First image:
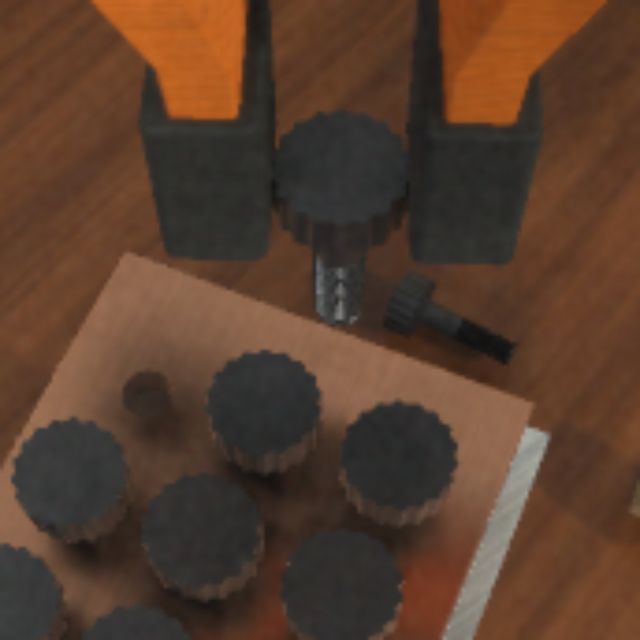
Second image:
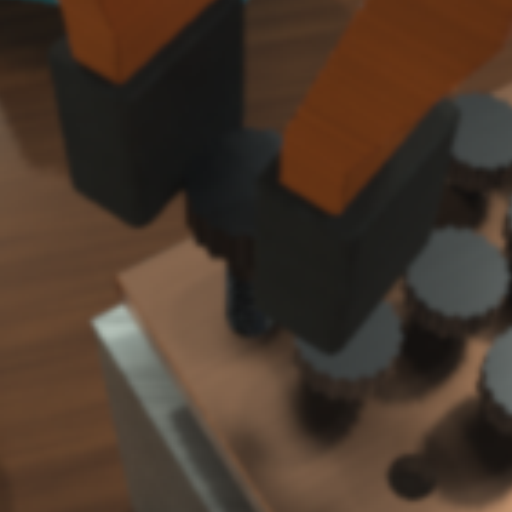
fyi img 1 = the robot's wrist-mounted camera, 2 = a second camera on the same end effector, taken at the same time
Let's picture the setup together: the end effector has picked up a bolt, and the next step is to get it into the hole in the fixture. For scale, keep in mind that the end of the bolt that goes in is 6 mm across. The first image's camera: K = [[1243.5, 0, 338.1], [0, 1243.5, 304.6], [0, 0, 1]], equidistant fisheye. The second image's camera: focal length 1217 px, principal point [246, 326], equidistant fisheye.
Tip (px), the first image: [338, 305]
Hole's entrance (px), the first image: [147, 393]
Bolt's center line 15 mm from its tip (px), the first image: [339, 239]
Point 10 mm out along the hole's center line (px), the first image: [137, 360]
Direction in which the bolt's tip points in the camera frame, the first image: [-0.01, 0.48, 0.87]
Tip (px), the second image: [249, 318]
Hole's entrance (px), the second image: [412, 477]
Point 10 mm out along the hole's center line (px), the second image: [422, 447]
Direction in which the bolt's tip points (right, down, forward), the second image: [-0.01, 0.48, 0.87]
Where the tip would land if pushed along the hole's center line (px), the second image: [247, 390]
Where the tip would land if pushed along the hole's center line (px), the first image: [337, 377]
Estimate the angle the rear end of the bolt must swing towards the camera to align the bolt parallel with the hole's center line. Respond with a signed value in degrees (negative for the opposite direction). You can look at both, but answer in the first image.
0
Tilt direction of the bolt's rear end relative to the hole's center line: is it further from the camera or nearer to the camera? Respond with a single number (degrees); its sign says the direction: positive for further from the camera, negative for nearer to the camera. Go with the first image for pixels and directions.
0
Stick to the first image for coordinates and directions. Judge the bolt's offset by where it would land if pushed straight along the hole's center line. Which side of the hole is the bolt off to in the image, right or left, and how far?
Right, 25.7 mm
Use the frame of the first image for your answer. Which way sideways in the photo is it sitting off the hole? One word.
right
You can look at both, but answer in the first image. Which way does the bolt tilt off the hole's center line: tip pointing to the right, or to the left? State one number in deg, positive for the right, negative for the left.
0
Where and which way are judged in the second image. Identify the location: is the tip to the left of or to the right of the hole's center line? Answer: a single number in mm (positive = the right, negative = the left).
-24.2
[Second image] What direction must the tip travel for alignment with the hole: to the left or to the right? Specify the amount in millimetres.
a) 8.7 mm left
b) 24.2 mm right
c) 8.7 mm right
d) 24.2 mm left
b
